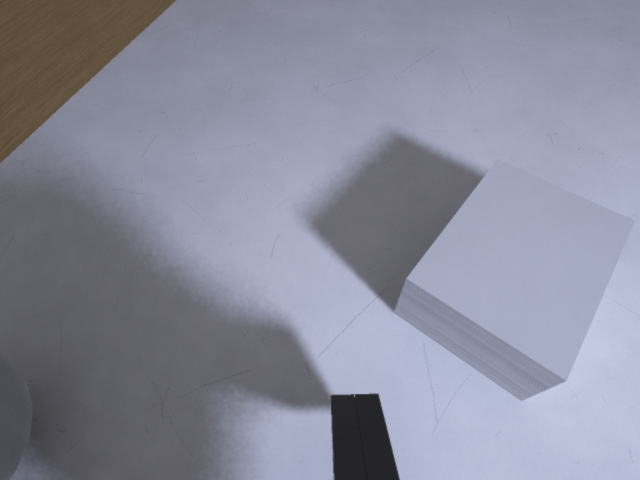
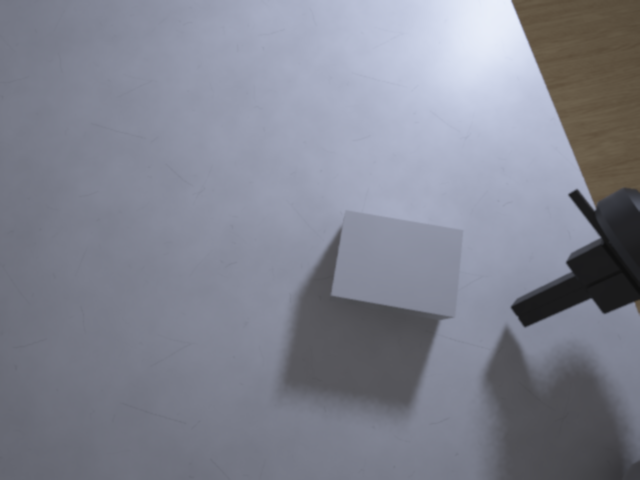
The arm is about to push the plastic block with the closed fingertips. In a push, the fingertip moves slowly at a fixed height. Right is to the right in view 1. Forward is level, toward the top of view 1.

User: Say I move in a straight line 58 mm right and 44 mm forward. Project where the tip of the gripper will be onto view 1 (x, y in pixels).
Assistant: [481, 307]

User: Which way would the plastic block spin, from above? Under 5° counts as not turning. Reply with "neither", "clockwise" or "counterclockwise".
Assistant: neither

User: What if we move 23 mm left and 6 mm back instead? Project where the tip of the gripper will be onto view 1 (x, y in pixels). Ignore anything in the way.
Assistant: [292, 434]

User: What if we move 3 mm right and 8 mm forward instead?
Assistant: [360, 396]

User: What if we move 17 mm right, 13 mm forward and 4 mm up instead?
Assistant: [398, 380]
